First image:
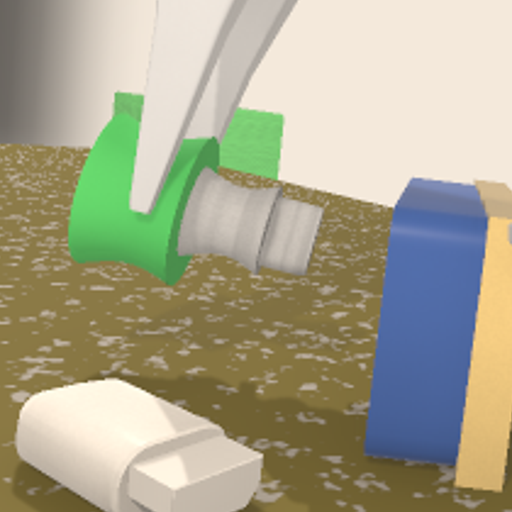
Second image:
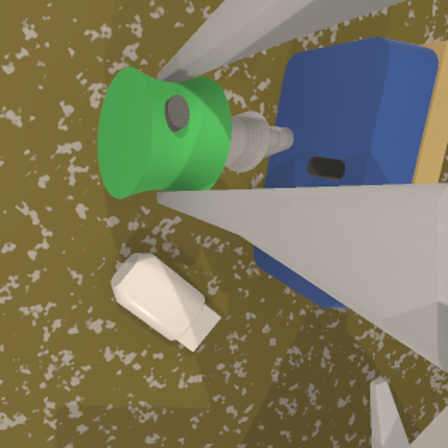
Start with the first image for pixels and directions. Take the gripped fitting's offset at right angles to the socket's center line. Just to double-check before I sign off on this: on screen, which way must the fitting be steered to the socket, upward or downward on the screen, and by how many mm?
Downward, 1.4 mm
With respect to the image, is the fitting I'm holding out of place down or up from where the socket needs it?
up
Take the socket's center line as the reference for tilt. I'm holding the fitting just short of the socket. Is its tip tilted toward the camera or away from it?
Away from the camera.
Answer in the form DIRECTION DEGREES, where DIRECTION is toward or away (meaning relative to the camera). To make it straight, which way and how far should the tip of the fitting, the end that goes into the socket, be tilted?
toward 4
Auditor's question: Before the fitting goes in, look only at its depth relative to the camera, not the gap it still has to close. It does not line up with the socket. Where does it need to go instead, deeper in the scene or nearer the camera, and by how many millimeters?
Nearer the camera, 5.8 mm
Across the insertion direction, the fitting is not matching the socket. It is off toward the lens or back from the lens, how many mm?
Back from the lens, 5.8 mm.
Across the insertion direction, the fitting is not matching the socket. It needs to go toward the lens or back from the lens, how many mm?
Toward the lens, 5.8 mm.
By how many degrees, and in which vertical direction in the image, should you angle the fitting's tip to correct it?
8° up
